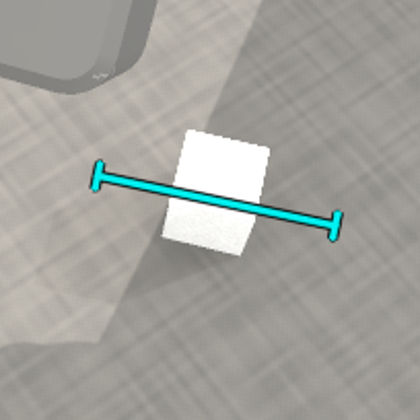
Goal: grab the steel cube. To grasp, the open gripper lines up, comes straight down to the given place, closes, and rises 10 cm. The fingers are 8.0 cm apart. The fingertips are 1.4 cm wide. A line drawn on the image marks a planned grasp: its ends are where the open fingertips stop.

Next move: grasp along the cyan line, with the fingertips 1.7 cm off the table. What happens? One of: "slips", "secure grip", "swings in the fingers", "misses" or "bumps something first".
secure grip
